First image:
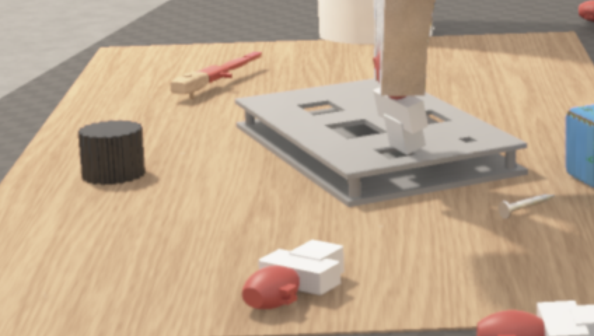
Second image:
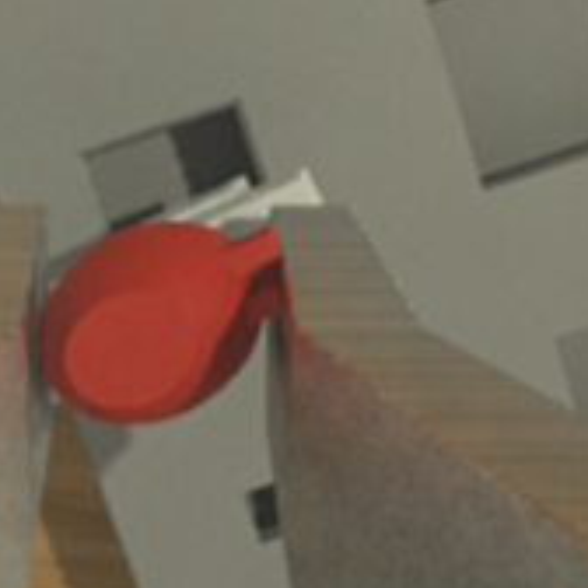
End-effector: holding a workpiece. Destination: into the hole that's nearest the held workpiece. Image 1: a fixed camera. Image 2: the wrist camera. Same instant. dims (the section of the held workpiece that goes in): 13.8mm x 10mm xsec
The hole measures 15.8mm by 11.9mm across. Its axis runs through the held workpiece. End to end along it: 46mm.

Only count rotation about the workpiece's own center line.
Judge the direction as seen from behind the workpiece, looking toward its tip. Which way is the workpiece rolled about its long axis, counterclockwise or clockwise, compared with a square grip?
Counterclockwise

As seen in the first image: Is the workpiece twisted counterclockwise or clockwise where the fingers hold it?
Counterclockwise
